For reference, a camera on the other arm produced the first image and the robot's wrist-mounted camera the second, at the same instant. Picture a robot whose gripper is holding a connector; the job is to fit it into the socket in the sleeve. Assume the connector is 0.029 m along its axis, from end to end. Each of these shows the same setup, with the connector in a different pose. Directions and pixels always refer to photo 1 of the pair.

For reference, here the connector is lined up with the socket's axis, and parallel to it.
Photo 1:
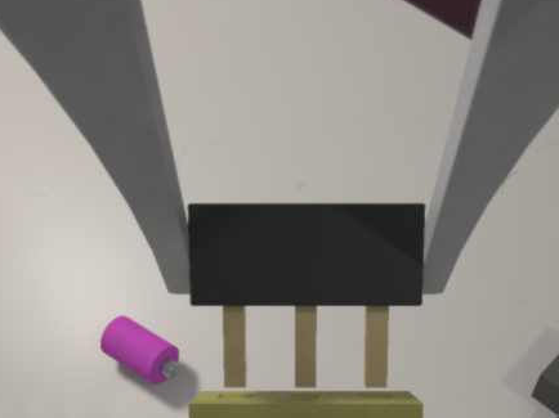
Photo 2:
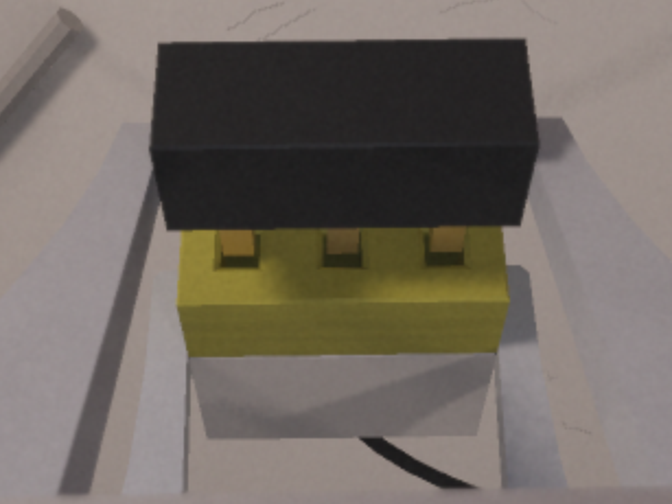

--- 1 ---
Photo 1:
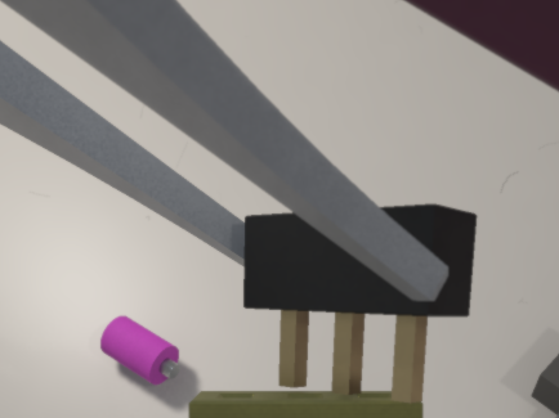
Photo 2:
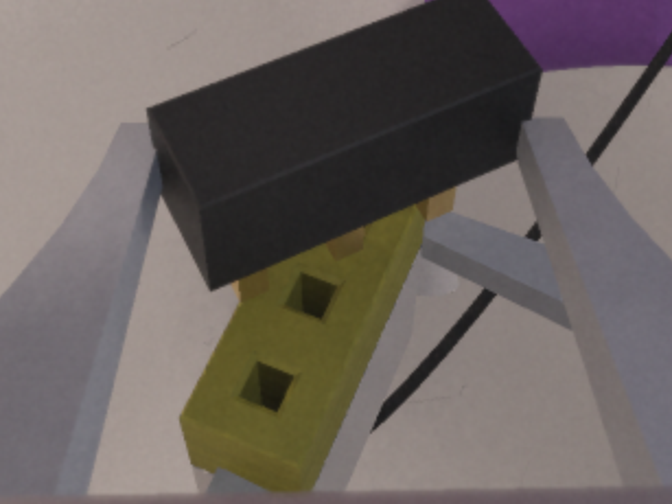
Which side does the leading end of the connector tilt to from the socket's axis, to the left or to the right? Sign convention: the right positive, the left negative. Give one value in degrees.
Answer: -2
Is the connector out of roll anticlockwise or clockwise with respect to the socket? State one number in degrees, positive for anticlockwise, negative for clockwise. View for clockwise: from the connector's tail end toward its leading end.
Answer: -40
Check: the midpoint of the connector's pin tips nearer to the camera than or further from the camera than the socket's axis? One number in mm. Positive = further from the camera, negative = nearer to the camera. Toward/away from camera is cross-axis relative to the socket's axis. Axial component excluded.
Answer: -0.6
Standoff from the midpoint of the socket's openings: 0.5 mm

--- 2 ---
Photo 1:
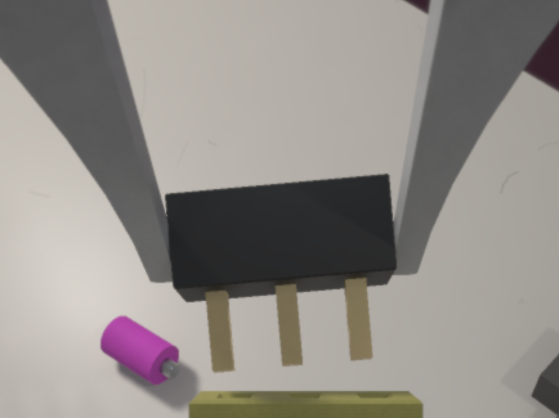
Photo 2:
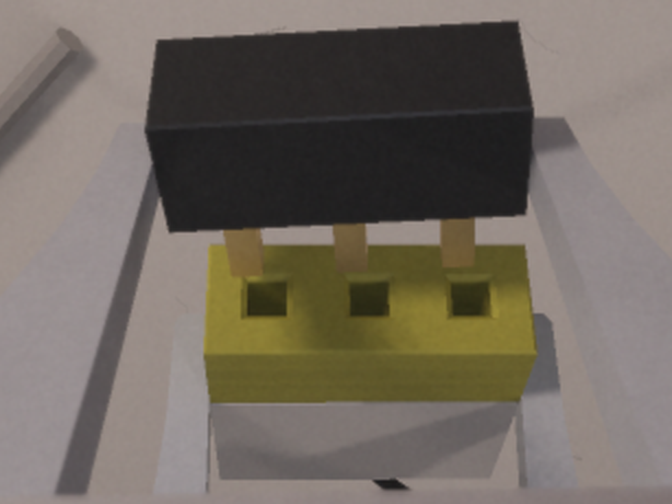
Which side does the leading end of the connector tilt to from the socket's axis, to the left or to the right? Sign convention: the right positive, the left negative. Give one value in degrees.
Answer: 5
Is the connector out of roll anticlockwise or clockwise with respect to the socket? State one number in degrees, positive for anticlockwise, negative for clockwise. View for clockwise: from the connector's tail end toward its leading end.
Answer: 0
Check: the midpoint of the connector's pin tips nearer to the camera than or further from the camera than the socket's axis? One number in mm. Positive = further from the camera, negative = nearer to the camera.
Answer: 2.1
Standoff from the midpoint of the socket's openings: 5.1 mm

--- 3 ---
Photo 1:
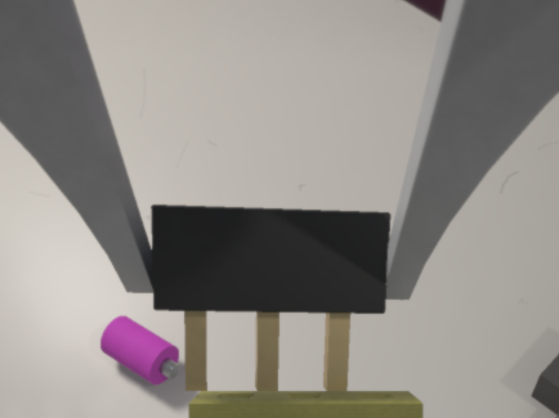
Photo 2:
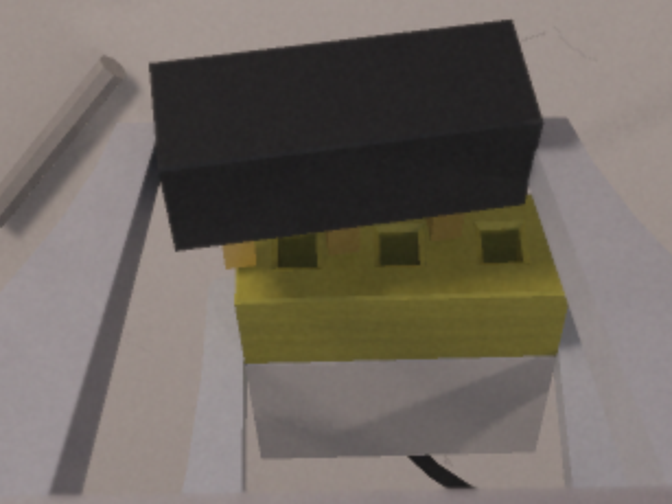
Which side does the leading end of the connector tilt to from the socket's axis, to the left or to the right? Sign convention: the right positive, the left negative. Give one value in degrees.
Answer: -1
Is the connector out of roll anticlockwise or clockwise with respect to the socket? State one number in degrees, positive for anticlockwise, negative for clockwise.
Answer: 8
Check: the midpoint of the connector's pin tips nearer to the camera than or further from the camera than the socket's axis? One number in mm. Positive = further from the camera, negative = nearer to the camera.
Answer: 0.2
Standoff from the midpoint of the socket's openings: 1.2 mm

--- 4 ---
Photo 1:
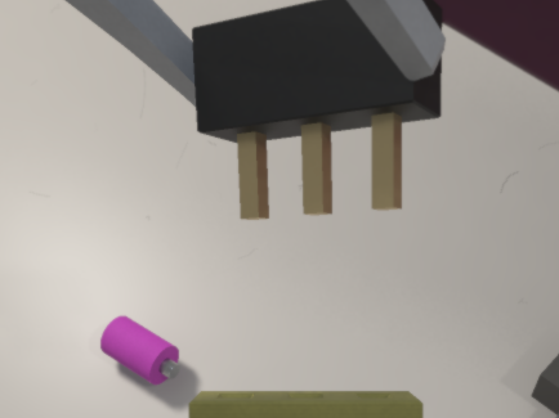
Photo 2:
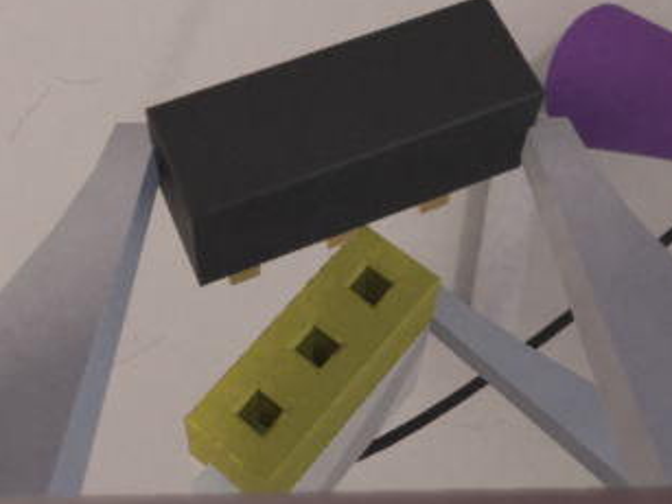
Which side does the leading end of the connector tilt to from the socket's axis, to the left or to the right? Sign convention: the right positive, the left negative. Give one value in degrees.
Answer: 2
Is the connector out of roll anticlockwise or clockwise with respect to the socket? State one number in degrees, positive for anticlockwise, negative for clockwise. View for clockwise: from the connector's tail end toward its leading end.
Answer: -28
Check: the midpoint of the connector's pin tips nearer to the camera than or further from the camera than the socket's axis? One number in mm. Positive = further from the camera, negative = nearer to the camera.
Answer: -0.1
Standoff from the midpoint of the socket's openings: 30.0 mm
